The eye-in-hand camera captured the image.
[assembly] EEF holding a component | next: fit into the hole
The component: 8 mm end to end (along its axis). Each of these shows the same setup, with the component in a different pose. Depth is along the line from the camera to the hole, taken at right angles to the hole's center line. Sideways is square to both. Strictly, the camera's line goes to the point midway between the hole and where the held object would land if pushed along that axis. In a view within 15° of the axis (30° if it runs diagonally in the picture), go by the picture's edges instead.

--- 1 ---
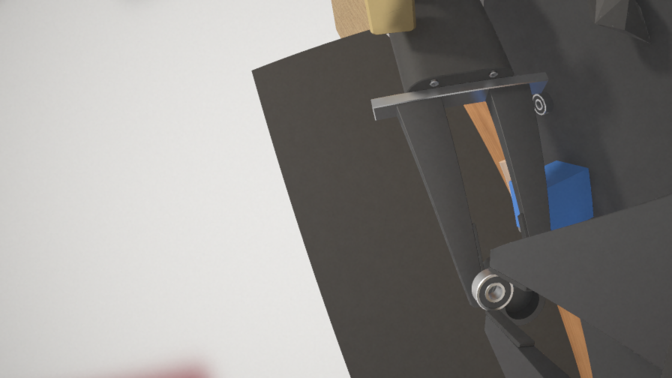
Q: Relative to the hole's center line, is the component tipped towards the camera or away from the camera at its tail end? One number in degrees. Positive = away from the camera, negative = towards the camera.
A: -2.5

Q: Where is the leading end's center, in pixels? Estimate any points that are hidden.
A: (489, 286)

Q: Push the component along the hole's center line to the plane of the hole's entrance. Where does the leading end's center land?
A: (489, 285)

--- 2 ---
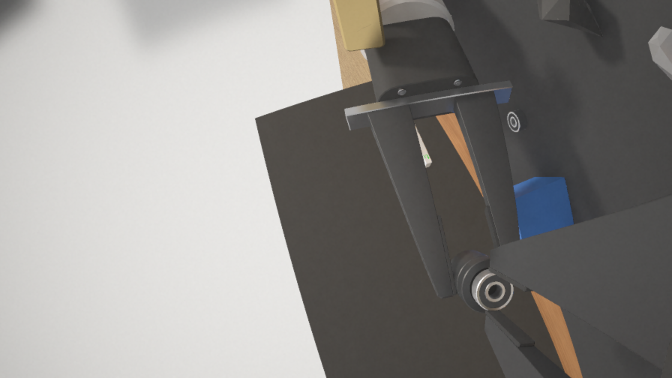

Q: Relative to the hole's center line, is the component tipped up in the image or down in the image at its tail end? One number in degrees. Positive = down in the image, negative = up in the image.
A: 0.0

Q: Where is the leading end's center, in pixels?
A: (489, 287)

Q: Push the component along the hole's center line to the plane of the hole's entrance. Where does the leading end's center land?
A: (488, 286)

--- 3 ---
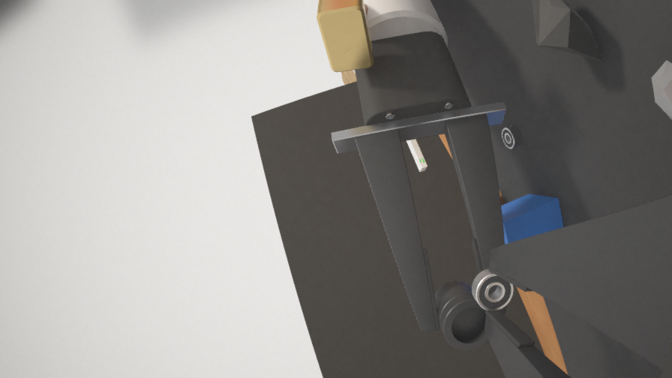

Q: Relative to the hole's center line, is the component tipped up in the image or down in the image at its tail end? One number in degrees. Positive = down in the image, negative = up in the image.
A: 2.2

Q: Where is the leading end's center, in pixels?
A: (489, 287)

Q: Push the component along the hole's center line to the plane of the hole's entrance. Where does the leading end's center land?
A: (489, 286)

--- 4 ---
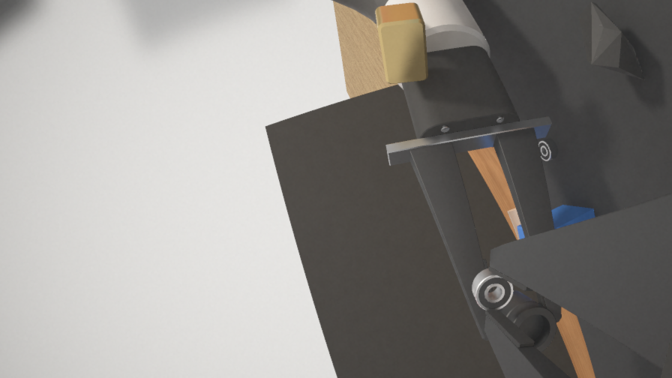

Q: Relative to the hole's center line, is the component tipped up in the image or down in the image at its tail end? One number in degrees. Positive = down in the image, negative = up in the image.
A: 10.9

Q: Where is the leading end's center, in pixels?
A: (490, 285)

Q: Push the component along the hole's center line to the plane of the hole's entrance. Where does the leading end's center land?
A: (489, 285)

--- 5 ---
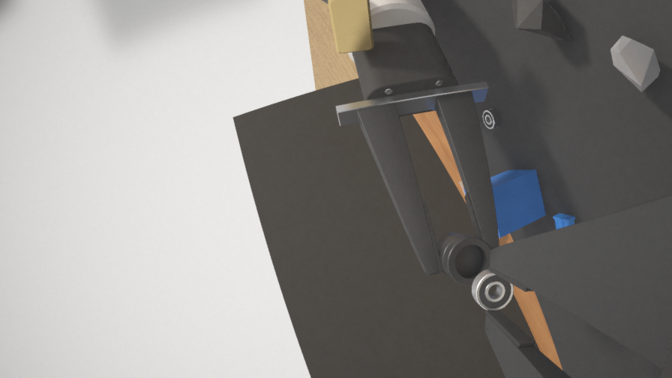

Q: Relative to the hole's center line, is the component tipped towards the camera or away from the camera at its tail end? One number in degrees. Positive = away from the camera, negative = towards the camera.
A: -4.0

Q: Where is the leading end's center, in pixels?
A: (489, 287)

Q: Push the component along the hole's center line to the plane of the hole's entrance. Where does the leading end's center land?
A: (471, 277)

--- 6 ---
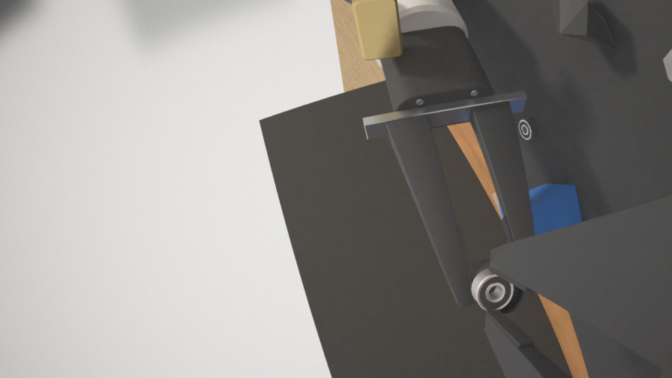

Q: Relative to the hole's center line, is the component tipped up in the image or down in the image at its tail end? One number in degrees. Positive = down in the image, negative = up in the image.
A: 6.5

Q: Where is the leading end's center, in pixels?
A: (489, 286)

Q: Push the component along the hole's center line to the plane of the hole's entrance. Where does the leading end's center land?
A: (486, 284)
